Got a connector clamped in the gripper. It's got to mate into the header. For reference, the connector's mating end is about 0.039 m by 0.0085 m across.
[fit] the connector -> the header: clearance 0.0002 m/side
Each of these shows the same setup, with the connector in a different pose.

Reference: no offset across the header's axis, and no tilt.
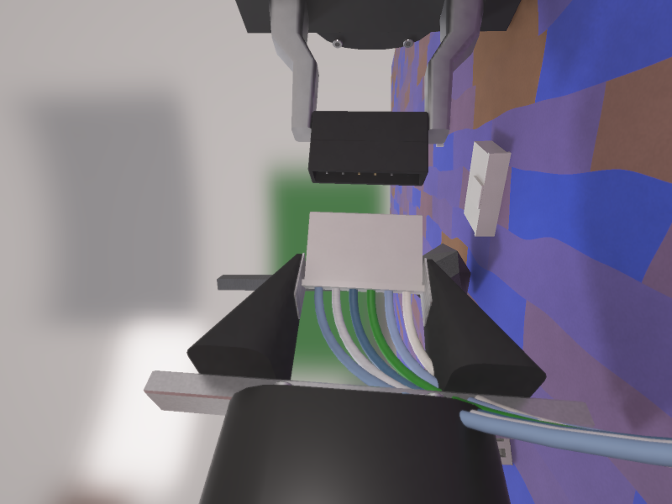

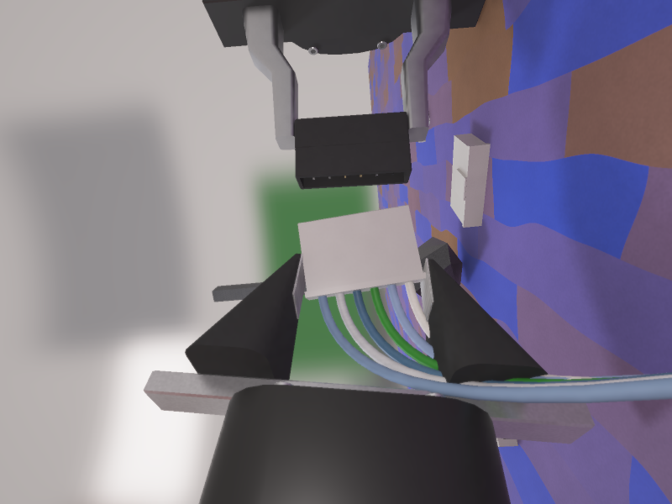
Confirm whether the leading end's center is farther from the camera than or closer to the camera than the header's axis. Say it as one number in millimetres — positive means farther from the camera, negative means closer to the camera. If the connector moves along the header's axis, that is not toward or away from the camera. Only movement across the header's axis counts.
-3.1
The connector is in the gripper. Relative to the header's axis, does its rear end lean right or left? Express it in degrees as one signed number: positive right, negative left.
7
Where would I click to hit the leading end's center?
(352, 217)
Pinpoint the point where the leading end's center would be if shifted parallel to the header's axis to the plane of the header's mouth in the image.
(351, 176)
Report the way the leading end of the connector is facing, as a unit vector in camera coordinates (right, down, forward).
[-0.15, -0.96, 0.23]

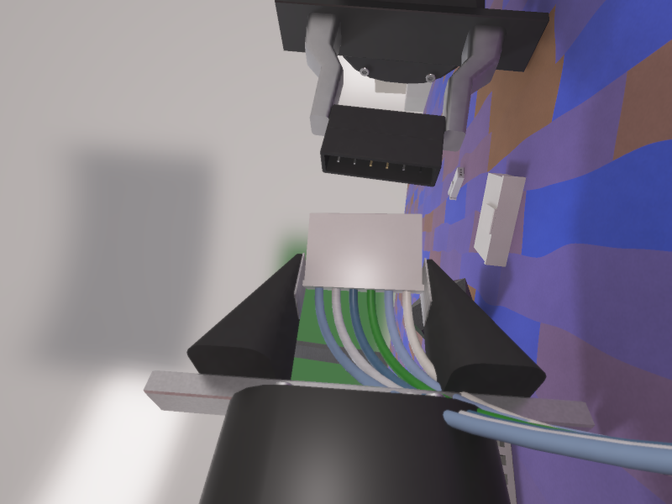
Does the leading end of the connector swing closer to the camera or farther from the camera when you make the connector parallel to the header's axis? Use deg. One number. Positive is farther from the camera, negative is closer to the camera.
13
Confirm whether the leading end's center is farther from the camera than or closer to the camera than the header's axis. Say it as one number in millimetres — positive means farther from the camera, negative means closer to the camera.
6.6
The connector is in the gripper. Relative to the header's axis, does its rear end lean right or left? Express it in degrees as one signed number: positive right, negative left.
8
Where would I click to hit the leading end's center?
(365, 217)
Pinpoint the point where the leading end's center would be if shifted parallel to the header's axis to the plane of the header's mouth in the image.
(372, 180)
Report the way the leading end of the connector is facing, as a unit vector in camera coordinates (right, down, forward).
[0.06, -0.97, 0.23]

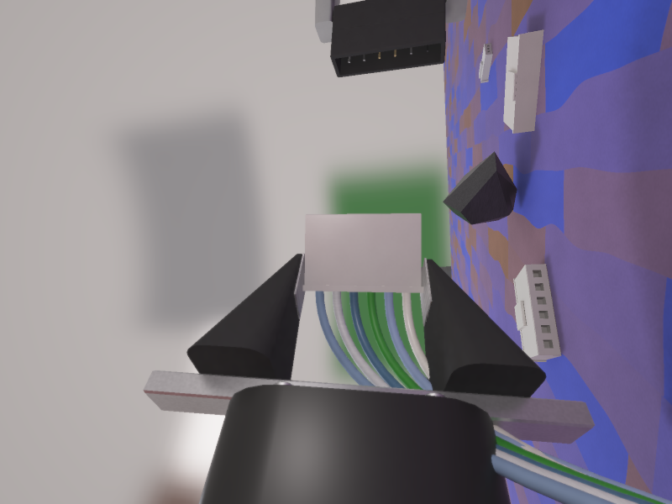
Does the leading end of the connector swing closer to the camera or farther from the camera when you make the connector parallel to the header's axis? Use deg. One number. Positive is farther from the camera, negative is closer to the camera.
11
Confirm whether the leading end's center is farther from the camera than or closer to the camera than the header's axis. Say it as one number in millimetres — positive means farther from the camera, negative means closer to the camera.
1.3
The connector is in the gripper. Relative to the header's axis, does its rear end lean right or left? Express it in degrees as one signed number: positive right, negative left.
2
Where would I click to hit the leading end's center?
(362, 215)
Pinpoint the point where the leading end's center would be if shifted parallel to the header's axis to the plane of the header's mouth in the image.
(369, 63)
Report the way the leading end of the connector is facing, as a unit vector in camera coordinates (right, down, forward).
[0.01, -1.00, 0.03]

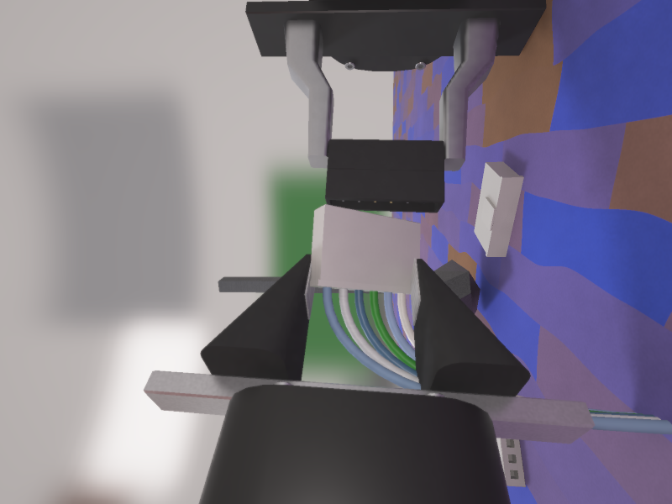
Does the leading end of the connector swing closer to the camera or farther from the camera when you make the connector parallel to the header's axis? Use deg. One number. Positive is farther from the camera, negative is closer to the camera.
4
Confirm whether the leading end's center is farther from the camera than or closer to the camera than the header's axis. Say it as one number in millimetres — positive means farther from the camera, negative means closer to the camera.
-5.4
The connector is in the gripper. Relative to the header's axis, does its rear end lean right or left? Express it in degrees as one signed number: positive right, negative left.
0
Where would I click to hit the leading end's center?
(369, 216)
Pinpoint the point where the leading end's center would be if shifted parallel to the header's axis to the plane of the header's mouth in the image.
(370, 200)
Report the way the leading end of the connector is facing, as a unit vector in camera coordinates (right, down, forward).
[0.06, -0.99, 0.15]

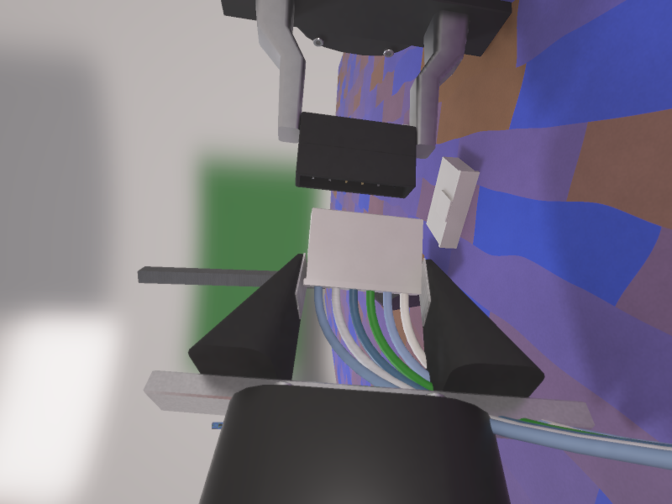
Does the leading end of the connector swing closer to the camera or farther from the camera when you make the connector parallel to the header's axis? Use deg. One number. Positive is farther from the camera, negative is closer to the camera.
3
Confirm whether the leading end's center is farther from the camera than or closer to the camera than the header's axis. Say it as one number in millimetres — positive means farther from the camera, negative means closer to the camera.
0.6
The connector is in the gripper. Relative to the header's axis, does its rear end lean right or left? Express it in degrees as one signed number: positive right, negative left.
-1
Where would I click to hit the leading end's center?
(366, 216)
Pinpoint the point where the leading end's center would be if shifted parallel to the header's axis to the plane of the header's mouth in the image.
(367, 188)
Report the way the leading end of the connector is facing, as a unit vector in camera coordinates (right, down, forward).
[0.07, -0.98, 0.18]

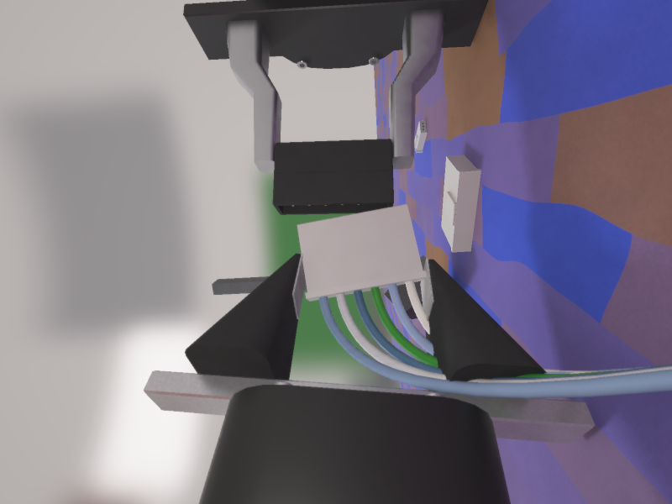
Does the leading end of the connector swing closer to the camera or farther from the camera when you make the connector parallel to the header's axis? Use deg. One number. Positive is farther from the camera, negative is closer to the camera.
-1
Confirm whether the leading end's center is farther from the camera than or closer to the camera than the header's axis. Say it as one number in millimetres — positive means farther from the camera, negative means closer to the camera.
-0.4
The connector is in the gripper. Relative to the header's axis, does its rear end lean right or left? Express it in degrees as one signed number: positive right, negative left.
10
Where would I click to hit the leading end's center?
(352, 217)
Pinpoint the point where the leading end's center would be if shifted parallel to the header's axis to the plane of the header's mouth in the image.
(351, 208)
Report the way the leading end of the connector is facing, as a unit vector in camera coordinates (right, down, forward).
[-0.17, -0.96, 0.24]

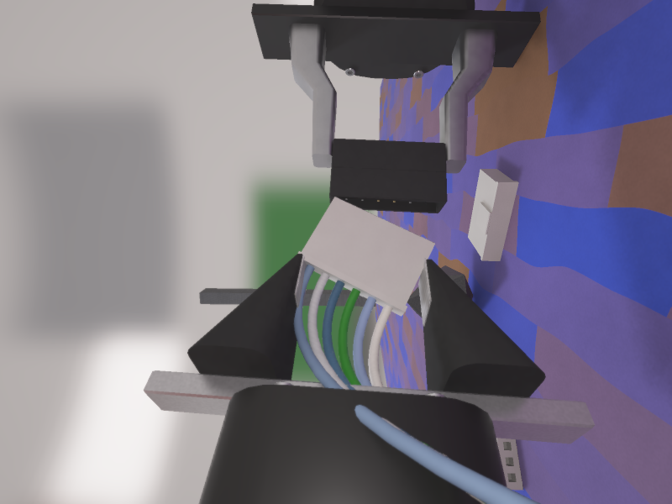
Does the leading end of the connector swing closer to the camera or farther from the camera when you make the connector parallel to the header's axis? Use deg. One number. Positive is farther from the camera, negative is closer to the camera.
-6
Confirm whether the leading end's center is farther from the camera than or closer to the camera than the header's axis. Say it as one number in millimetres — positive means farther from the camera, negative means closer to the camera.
-2.9
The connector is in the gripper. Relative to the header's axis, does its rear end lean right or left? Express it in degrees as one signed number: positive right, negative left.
-25
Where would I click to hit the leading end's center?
(382, 223)
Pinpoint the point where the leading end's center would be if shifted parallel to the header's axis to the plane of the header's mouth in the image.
(383, 202)
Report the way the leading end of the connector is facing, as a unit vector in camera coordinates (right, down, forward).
[0.48, -0.84, 0.27]
